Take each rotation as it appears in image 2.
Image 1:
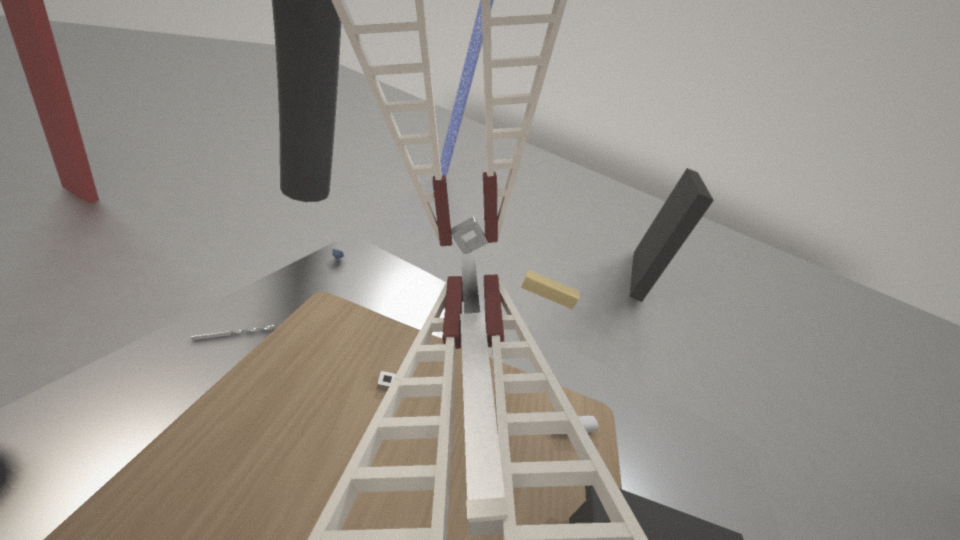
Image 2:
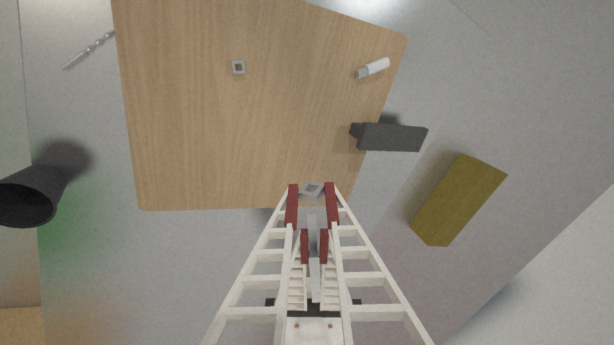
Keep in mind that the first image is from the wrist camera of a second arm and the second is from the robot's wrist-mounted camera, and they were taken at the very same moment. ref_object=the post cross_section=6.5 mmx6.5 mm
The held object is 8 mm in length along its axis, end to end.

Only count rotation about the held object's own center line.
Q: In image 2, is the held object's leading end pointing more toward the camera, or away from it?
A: Away
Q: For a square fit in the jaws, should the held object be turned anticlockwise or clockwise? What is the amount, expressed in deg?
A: Anticlockwise, 25.0 deg
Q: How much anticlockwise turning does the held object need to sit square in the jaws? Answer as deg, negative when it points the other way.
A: 25.0
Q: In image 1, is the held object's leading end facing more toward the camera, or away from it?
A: Toward
